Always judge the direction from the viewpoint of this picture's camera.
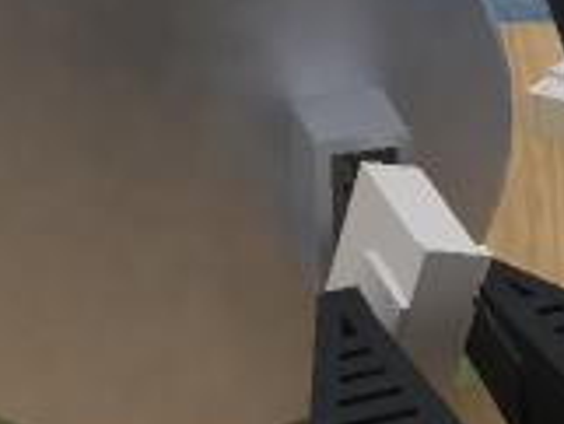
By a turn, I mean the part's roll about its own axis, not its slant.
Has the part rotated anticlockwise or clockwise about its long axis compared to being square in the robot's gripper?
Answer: Clockwise
